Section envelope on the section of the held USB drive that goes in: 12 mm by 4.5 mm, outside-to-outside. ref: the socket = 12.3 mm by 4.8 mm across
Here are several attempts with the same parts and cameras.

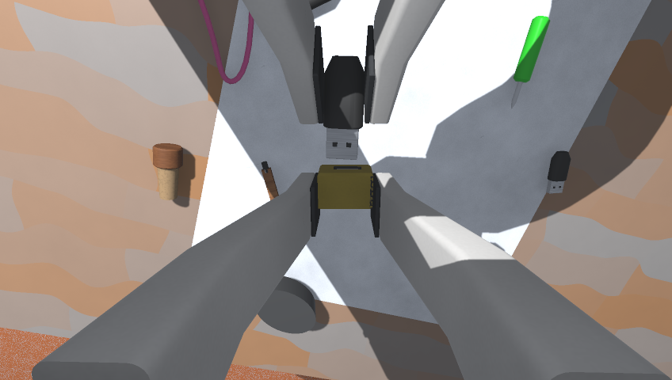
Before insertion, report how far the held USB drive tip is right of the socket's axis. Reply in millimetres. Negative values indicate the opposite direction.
-2.3
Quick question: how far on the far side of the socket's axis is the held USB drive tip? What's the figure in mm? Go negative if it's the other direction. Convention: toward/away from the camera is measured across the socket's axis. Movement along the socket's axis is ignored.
-15.1
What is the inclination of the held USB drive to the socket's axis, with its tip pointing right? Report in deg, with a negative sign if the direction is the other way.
-2
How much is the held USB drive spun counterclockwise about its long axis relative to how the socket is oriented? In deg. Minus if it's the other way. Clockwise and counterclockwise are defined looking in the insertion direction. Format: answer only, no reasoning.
-5
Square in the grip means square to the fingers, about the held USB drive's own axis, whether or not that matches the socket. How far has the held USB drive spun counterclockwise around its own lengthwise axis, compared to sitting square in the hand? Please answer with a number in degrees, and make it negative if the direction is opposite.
-5
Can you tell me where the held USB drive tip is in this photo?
(341,158)
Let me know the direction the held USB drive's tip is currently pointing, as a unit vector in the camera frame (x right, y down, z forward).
[-0.03, 0.94, 0.33]

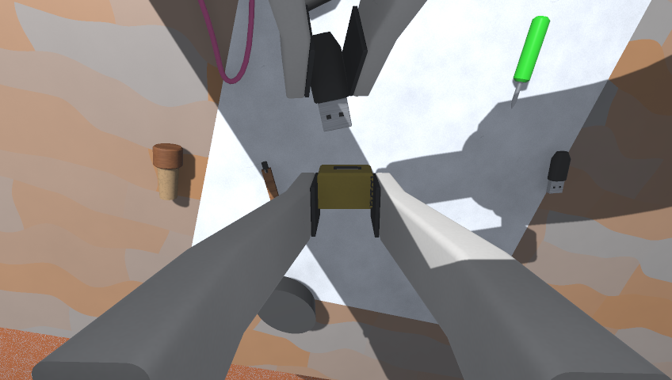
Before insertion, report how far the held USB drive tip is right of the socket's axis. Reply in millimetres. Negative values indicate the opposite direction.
-4.1
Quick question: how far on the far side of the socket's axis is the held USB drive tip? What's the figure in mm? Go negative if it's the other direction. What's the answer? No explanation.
0.1
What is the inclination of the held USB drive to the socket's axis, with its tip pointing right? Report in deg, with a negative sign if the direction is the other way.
11
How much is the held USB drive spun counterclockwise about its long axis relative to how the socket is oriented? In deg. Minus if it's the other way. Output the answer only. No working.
-1
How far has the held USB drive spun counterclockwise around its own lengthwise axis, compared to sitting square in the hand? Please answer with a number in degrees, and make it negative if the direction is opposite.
-16
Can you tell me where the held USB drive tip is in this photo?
(338,128)
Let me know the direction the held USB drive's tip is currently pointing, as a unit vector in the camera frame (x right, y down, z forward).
[0.20, 0.92, 0.33]

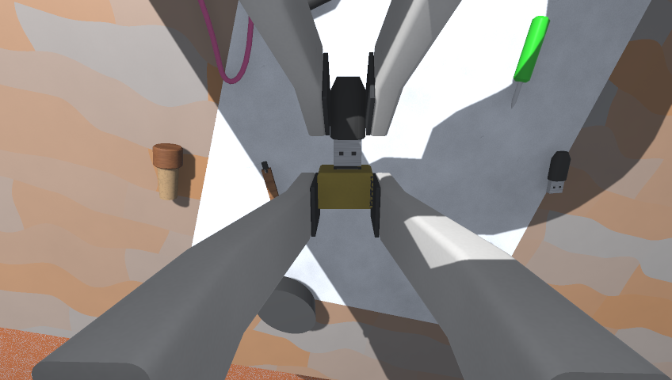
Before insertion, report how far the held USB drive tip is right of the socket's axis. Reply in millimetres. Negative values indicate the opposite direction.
0.0
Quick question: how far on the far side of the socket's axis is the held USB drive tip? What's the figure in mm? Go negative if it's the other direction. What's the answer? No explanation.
0.0
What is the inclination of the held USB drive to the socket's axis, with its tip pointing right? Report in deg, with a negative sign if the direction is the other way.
0
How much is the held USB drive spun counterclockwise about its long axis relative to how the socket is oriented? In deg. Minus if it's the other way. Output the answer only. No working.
0
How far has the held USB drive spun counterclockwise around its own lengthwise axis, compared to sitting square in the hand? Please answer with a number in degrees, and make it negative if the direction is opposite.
0
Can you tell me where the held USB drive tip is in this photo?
(347,164)
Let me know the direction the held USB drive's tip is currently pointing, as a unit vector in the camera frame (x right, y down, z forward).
[0.00, 0.94, 0.34]

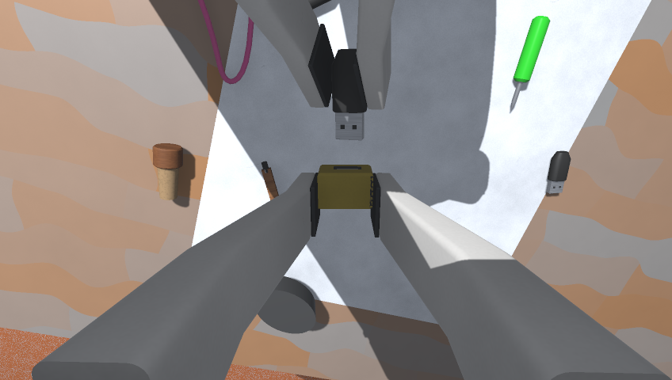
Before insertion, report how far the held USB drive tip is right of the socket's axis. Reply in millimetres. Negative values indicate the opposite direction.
1.0
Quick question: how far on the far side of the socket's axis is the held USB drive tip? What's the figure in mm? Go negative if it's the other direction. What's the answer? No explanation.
5.8
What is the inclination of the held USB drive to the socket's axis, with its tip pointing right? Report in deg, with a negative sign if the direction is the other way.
1
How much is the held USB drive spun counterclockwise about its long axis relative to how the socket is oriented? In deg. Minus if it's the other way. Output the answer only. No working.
-16
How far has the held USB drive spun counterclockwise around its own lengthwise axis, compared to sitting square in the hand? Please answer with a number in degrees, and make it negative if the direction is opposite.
0
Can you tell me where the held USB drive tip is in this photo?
(349,139)
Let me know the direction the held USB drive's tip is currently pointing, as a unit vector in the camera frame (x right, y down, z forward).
[0.02, 0.94, 0.34]

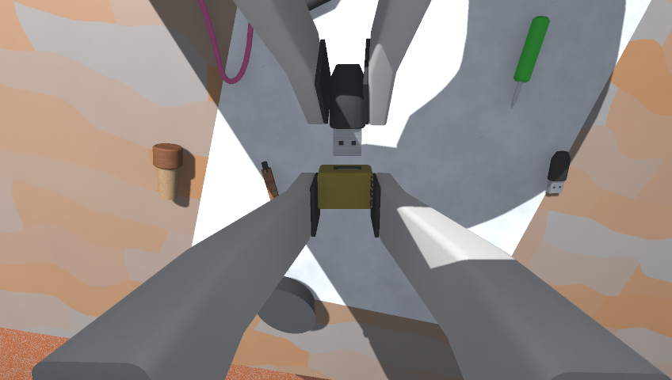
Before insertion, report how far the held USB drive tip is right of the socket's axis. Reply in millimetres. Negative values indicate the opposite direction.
-0.1
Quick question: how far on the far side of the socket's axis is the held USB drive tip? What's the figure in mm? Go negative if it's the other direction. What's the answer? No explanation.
0.1
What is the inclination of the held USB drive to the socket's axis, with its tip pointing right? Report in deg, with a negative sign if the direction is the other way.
0
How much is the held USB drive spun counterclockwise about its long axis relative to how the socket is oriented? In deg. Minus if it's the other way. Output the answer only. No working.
0
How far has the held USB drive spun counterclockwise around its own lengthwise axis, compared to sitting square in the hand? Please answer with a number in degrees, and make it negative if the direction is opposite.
6
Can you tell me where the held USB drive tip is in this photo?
(347,154)
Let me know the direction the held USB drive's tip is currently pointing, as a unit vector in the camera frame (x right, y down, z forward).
[0.01, 0.94, 0.34]

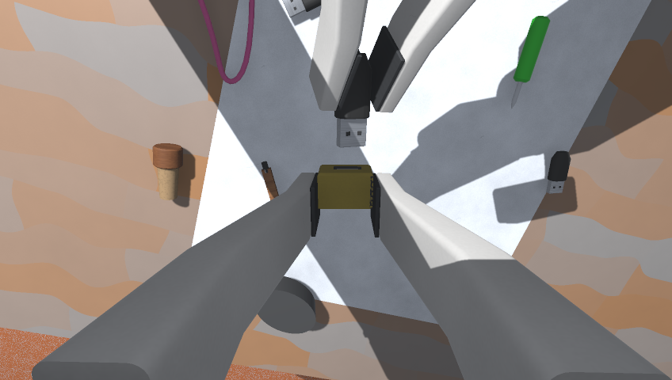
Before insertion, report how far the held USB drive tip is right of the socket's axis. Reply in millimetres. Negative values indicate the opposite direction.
1.5
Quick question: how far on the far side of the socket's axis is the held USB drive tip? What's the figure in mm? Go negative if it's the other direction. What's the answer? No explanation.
-0.8
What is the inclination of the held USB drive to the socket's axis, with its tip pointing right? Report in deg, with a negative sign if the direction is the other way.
-1
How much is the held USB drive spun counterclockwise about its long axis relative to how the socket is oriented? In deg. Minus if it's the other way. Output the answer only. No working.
24
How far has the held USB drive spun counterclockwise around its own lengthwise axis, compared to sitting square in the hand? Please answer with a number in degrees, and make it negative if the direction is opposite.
0
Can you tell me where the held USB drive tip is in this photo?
(351,146)
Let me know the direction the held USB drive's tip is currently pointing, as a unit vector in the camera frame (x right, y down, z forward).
[-0.02, 0.95, 0.32]

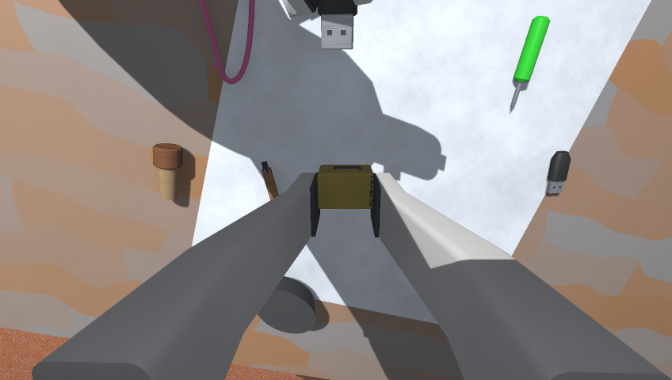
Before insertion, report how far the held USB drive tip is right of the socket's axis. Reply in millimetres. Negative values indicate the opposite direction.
-4.4
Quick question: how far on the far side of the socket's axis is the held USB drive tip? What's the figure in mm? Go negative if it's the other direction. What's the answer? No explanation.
-0.2
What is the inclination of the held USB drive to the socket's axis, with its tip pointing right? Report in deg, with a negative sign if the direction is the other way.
-1
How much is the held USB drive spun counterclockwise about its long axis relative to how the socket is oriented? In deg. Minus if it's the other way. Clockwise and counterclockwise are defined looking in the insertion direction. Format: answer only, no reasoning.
-8
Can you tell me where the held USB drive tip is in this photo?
(337,49)
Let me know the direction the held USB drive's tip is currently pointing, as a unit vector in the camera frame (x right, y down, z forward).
[-0.01, 0.94, 0.34]

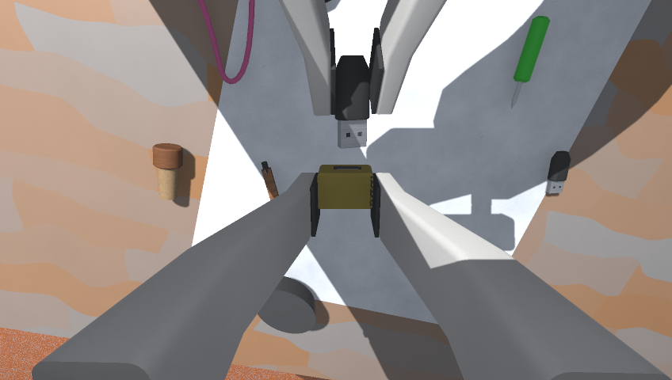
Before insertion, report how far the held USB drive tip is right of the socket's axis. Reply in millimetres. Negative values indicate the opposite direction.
2.0
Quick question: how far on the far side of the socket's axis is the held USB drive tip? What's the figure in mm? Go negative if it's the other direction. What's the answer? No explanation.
1.7
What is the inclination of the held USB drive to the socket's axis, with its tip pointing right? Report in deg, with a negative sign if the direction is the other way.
1
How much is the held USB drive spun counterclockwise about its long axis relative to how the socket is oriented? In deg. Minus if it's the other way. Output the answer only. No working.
20
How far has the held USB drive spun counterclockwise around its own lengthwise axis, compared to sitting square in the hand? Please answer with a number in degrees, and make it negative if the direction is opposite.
16
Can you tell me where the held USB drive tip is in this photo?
(352,146)
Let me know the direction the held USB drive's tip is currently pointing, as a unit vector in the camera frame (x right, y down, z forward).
[0.02, 0.95, 0.32]
